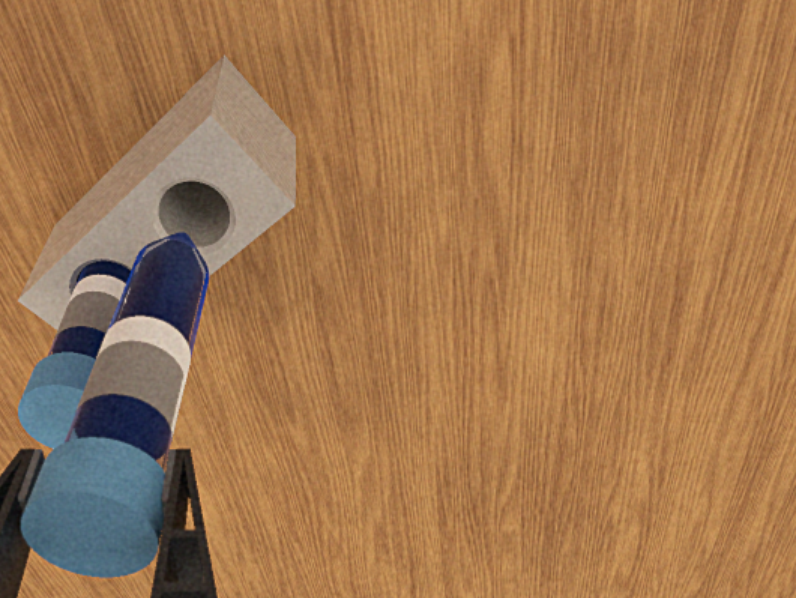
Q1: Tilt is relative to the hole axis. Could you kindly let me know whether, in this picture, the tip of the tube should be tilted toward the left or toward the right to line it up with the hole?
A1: The tip should be tilted toward the left.
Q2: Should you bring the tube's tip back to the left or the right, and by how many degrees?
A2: The left, 2°
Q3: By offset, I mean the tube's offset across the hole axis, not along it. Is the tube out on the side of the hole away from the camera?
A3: Yes
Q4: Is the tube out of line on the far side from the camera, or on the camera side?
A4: On the far side from the camera, 2.5 mm.
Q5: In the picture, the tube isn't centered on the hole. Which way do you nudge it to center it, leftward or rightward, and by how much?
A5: Rightward, 2.1 mm
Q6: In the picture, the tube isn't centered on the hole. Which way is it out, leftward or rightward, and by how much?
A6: Leftward, 2.1 mm
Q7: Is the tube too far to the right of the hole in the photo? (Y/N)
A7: N
